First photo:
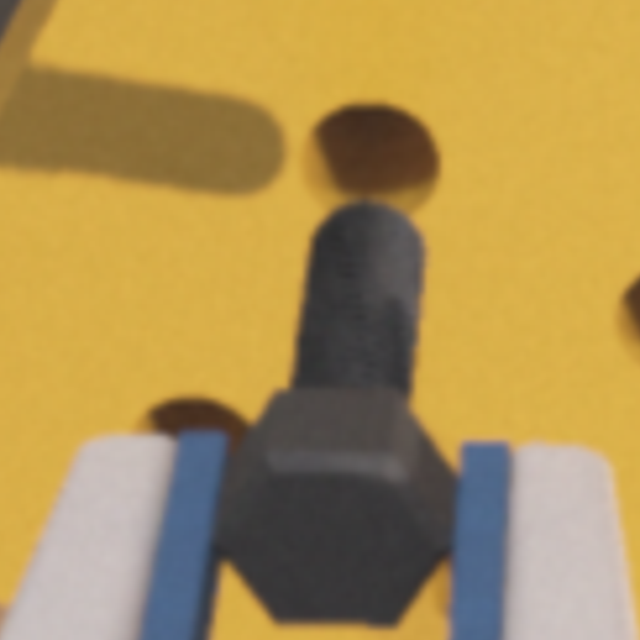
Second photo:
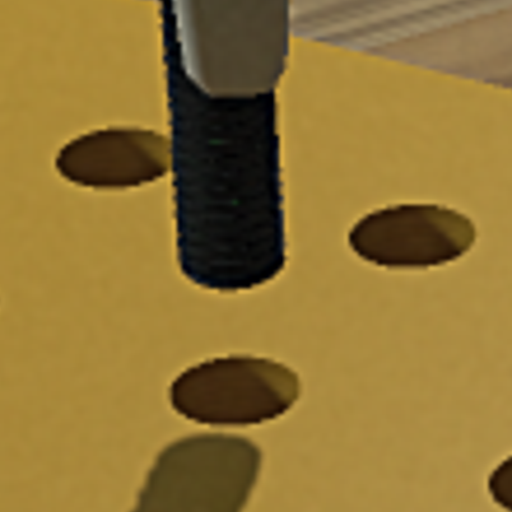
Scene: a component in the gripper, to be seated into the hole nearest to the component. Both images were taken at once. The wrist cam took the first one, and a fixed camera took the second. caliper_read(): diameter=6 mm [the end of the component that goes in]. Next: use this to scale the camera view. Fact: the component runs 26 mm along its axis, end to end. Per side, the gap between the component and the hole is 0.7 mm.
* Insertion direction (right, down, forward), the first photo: [-0.01, -0.60, 0.80]
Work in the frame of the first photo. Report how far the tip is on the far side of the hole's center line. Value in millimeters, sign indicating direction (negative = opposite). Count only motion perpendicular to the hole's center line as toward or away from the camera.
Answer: +0.3
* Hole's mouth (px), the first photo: (370, 164)
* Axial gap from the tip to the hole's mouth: 8.1 mm
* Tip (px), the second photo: (232, 263)
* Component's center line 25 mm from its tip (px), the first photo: (332, 540)
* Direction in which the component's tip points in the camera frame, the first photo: [0.02, -0.60, 0.80]
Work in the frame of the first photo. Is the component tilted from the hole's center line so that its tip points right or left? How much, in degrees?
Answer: Right, 2 degrees
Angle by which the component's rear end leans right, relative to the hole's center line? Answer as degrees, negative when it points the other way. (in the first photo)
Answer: -2
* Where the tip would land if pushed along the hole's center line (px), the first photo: (371, 170)
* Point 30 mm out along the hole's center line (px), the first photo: (353, 491)
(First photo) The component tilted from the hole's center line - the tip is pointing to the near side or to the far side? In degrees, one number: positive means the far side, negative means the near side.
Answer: 0
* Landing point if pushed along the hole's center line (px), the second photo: (241, 390)
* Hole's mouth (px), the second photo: (235, 391)
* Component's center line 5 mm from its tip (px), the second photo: (227, 184)
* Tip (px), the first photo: (367, 249)
